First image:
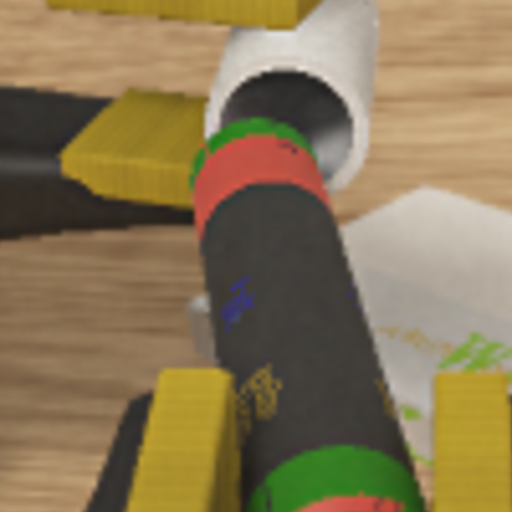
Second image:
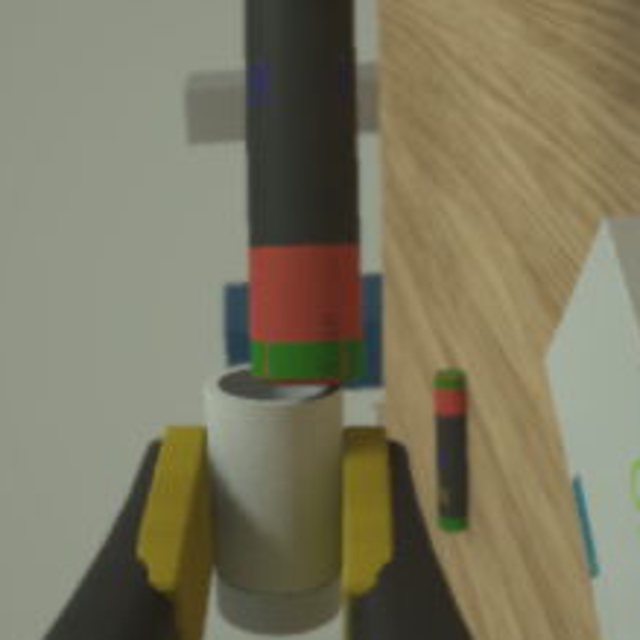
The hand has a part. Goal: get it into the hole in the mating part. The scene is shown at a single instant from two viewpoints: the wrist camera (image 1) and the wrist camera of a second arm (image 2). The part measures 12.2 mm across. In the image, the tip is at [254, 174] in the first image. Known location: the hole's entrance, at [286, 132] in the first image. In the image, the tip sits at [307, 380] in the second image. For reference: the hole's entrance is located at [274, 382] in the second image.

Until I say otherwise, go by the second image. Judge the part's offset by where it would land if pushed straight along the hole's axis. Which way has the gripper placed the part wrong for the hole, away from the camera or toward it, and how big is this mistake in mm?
Toward the camera, 3 mm.
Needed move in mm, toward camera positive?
-3 mm
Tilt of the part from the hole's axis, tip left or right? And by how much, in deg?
1 deg right
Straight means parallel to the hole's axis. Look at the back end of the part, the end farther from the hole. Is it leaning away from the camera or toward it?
Away
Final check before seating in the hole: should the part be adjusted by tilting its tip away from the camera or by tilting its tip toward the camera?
It should be adjusted by tilting its tip 11° away from the camera.
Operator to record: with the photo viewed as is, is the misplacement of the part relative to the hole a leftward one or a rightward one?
Rightward
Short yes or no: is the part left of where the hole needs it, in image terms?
No
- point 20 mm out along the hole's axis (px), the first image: [266, 234]
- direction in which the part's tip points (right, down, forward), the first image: [-0.20, -0.43, 0.88]
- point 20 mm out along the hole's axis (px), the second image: [271, 204]
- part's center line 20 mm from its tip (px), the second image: [303, 195]
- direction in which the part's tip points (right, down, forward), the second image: [0.02, 1.00, 0.06]
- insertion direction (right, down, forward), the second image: [0.00, 0.97, 0.25]
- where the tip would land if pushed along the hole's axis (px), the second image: [307, 391]
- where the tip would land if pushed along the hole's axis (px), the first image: [255, 169]
